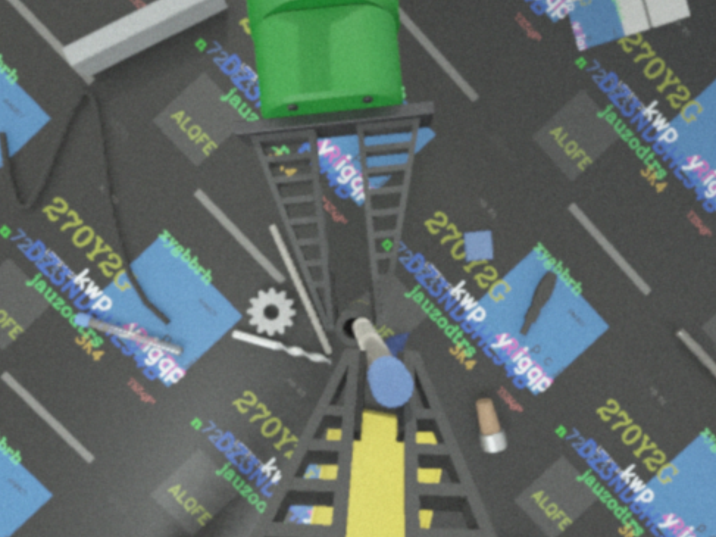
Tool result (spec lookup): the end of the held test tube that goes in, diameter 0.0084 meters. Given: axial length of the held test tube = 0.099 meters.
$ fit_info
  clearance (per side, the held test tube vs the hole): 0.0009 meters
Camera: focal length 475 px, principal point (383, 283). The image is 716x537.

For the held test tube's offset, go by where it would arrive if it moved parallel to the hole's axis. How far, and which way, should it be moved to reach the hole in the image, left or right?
4 mm left
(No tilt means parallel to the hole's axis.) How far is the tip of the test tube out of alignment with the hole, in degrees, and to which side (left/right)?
7 degrees, left
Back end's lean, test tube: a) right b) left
a
